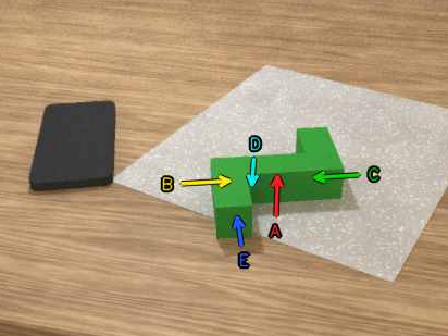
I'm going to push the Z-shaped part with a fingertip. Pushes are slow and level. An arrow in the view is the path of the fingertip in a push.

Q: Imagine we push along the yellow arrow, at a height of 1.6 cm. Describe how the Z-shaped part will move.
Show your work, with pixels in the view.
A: The push goes from (182, 183) to (229, 180).
In the view, it goes mostly right.
The center of mass is at (276, 178).
The push's line passes through the center of mass.
Pushing right, through the center of mass, slides it with almost no turn.
Answer: It slides along with almost no turn.
